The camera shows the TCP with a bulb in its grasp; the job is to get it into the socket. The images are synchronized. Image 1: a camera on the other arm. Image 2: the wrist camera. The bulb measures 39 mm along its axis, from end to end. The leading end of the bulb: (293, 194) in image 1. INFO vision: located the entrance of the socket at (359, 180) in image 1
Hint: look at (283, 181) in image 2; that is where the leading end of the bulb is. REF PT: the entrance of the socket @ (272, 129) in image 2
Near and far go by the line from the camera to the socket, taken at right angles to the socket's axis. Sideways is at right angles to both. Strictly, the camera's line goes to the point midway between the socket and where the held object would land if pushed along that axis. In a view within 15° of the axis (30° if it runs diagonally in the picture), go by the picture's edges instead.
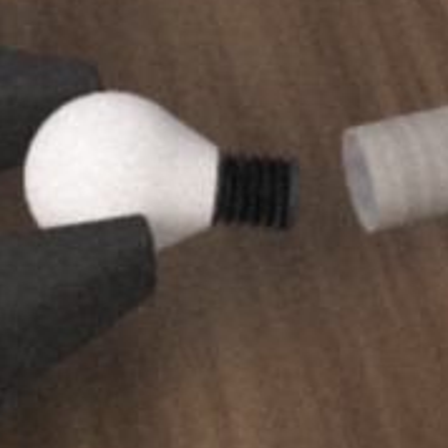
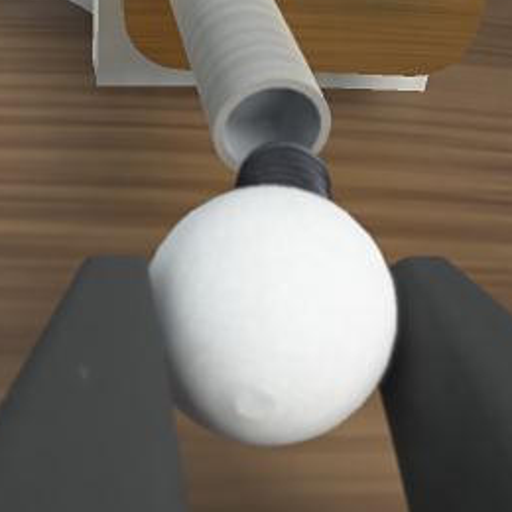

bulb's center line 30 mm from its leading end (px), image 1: (90, 175)
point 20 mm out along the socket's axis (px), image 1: (230, 210)
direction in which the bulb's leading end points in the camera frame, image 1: [0.99, 0.10, 0.11]
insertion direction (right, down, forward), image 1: [0.95, -0.21, 0.22]
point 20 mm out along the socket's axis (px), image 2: (310, 231)
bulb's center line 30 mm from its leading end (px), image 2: (265, 336)
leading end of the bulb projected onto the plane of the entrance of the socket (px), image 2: (266, 133)
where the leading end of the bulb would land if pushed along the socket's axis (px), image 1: (357, 180)

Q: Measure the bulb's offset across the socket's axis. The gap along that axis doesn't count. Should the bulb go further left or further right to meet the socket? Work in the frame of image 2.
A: right

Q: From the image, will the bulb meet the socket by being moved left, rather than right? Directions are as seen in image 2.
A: No

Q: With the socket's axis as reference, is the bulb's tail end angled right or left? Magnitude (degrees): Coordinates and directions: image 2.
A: left, 12 degrees

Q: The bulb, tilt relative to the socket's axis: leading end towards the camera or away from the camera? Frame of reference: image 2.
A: away

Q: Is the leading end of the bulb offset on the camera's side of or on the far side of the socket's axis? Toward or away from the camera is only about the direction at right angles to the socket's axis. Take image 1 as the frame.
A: far side

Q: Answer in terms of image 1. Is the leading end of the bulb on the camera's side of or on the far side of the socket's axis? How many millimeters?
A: far side, 1 mm

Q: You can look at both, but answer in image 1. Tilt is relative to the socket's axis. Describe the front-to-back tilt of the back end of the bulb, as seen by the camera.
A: Leaning away from the camera
